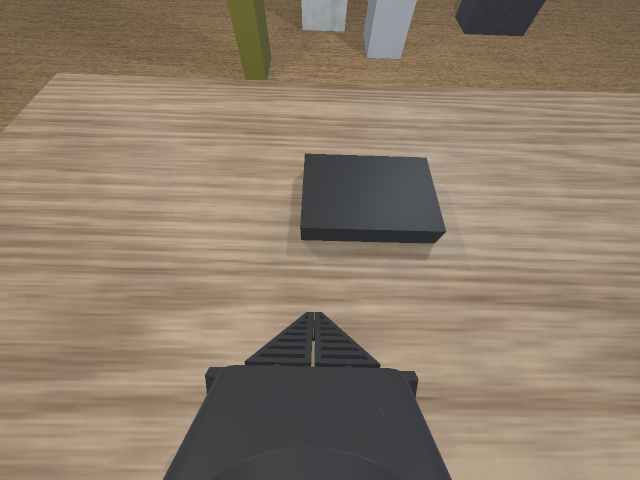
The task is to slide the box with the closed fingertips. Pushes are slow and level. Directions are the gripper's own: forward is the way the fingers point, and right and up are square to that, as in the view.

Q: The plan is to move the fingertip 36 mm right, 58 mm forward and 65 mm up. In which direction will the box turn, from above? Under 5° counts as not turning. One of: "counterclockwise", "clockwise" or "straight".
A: straight
